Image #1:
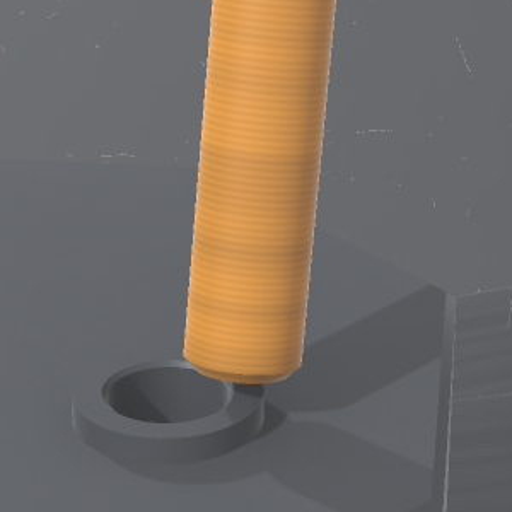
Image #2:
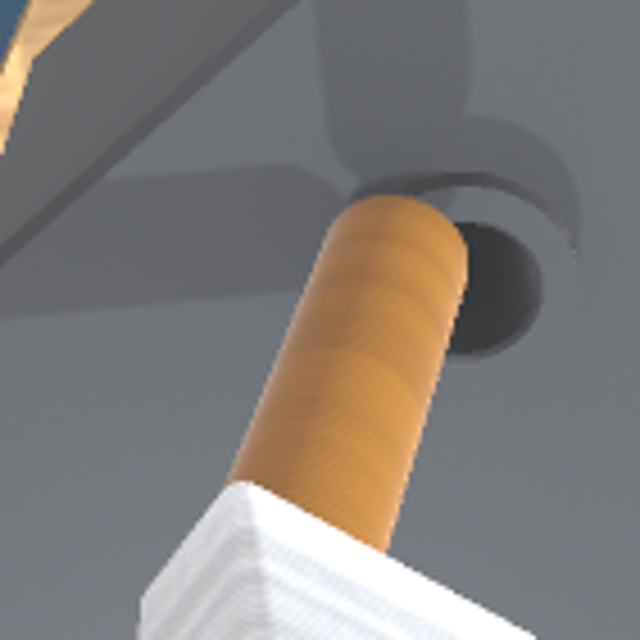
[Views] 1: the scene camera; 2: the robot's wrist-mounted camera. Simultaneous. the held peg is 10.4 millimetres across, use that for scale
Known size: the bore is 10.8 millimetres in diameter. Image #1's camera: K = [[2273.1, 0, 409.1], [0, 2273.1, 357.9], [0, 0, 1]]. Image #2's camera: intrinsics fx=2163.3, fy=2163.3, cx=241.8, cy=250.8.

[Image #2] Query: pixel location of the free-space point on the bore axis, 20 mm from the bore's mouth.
(481, 429)
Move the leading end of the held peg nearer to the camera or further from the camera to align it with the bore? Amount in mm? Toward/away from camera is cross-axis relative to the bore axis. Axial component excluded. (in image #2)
Further, 4.9 mm
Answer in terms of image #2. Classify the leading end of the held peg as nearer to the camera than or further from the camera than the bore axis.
Nearer
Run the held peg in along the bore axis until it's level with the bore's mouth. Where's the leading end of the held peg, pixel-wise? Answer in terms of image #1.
(241, 391)
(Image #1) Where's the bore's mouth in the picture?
(167, 390)
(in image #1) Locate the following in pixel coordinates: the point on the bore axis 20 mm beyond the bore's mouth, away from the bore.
(163, 183)
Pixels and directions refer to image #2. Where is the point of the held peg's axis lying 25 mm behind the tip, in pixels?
(325, 459)
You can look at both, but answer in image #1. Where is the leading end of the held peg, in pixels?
(241, 371)
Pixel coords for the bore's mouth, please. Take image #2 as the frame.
(463, 291)
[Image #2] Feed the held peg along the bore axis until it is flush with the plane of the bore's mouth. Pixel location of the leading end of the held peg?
(398, 237)
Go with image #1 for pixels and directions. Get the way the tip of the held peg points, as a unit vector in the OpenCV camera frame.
[-0.10, 0.96, 0.24]
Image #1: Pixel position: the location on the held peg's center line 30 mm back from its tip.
(271, 32)
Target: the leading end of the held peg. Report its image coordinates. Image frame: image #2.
(399, 250)
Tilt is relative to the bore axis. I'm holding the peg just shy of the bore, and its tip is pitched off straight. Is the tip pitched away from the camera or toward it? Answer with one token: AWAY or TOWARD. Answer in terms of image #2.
TOWARD
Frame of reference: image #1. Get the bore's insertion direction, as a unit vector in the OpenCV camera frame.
[-0.03, 0.89, 0.46]
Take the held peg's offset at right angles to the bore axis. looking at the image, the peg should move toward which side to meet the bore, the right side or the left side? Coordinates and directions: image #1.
the left side
